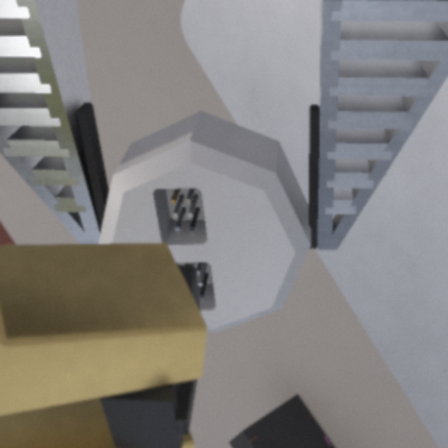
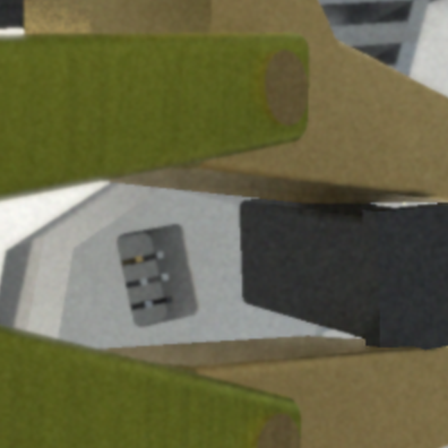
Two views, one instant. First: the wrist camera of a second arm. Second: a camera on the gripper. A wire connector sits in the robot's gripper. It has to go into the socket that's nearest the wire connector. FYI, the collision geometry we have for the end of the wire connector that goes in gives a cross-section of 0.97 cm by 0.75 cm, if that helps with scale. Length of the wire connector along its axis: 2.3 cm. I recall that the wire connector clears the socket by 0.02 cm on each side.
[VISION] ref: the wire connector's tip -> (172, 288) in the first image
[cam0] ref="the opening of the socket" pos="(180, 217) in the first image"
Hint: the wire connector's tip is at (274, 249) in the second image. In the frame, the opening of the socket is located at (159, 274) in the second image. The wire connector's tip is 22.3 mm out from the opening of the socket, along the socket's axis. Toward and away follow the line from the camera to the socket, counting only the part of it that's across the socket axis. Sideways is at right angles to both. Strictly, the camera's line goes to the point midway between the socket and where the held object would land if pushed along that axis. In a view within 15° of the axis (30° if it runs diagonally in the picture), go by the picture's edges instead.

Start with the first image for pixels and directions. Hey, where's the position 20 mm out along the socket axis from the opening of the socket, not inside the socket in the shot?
(159, 281)
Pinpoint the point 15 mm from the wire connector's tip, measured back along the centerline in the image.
(154, 372)
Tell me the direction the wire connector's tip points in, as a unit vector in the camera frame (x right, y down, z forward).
[0.02, -0.78, 0.62]
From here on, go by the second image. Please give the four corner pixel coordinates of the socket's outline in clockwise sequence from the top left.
(114, 235), (182, 222), (202, 313), (135, 329)
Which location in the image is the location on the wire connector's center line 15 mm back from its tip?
(362, 267)
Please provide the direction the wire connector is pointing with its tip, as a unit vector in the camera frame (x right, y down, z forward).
[-0.56, -0.10, 0.82]
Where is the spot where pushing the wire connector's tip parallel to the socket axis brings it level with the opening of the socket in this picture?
(177, 269)
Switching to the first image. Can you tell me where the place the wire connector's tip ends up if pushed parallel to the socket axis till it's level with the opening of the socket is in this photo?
(194, 216)
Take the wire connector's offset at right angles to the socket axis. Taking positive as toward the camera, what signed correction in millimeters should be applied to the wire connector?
-1.0 mm
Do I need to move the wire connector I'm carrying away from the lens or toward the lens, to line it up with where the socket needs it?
I need to move it away from the lens.
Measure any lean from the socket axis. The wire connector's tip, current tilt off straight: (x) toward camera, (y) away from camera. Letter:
x
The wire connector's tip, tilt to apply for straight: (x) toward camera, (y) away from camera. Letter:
y
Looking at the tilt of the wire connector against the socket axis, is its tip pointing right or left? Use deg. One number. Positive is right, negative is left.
-4
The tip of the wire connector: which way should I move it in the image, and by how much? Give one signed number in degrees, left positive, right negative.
-4°
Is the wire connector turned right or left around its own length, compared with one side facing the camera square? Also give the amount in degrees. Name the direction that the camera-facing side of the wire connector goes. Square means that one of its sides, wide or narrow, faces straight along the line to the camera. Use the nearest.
left, 14 degrees
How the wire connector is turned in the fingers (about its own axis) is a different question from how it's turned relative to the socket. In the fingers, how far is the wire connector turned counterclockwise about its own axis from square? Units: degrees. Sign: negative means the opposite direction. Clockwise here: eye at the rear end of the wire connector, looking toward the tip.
7
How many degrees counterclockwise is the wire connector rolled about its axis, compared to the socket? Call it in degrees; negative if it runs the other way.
-5
